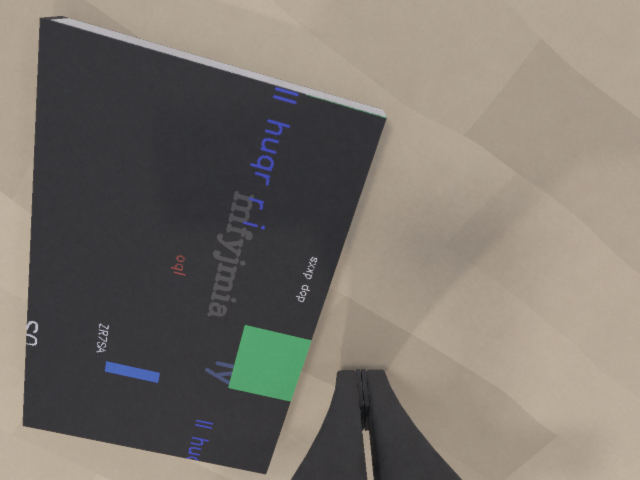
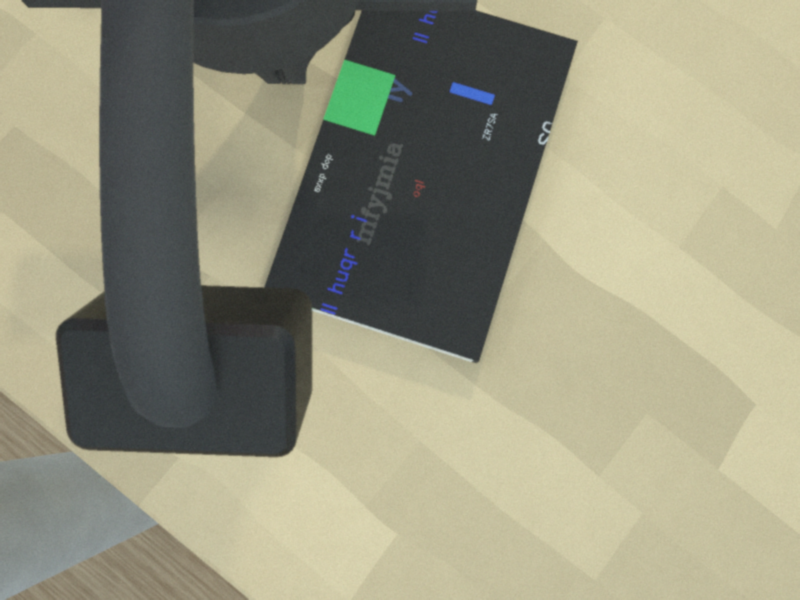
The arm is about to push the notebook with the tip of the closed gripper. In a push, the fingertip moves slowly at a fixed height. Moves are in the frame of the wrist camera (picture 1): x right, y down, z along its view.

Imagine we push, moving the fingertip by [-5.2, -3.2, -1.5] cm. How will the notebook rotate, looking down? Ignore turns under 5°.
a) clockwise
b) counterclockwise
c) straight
c
